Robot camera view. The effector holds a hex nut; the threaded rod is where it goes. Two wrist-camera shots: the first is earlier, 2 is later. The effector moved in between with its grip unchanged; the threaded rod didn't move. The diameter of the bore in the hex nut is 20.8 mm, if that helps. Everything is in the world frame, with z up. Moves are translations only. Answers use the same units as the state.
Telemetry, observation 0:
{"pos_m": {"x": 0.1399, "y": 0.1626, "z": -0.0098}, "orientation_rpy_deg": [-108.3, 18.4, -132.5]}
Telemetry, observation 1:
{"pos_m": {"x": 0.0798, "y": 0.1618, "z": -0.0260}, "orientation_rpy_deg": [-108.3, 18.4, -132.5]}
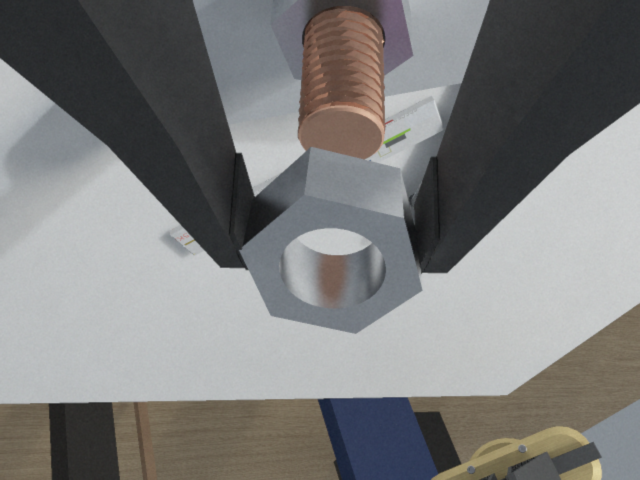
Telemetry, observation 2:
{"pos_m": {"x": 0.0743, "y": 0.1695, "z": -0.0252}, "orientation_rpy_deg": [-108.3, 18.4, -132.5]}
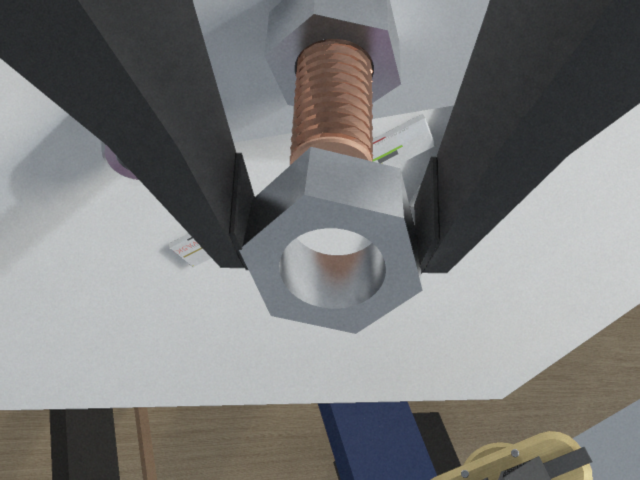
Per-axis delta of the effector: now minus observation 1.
{"x": -0.0055, "y": 0.0077, "z": 0.0008}
